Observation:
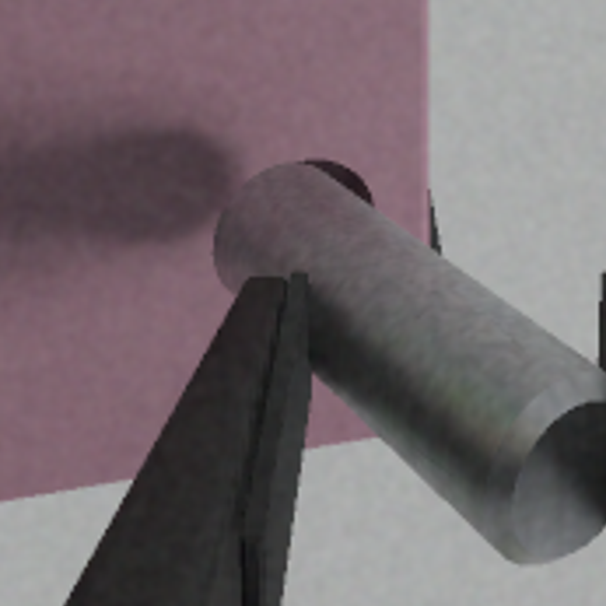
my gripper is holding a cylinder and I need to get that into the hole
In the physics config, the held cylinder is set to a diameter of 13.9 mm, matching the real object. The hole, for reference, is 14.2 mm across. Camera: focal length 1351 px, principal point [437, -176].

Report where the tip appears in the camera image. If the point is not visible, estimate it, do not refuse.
[273, 227]
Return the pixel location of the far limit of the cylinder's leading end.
[287, 275]
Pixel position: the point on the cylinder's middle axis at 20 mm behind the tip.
[383, 319]
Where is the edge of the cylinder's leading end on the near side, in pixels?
[258, 178]
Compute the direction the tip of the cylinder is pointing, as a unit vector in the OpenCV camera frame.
[-0.56, -0.14, 0.81]
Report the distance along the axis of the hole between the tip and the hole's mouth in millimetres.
10.7 mm
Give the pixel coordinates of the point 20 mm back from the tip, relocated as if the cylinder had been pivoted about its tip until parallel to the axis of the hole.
[307, 345]
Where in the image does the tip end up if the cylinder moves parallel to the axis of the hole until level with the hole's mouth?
[258, 178]
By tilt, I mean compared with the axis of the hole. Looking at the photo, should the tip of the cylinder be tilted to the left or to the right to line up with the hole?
To the right.
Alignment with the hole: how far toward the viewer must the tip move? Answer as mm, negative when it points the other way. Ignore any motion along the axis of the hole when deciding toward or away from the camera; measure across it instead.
-6.7
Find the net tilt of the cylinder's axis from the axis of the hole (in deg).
20
